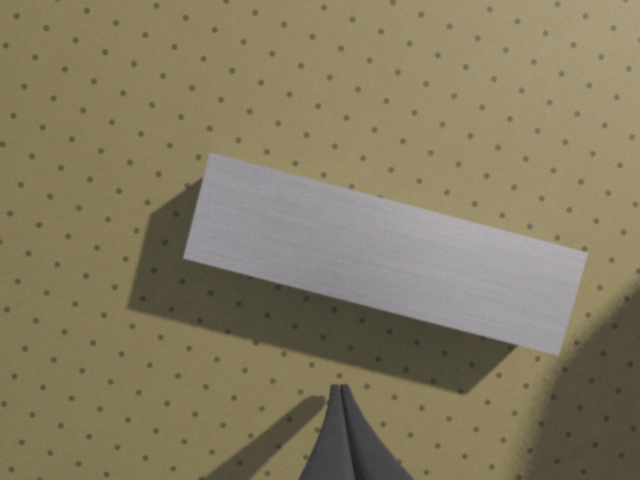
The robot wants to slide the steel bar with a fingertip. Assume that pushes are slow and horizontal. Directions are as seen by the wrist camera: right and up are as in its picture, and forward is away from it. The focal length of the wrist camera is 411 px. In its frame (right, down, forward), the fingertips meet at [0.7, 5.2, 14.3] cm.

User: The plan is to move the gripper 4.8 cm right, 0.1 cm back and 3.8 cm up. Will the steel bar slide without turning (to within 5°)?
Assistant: No.

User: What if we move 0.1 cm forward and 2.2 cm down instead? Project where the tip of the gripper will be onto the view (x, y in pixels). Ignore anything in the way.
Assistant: [340, 450]
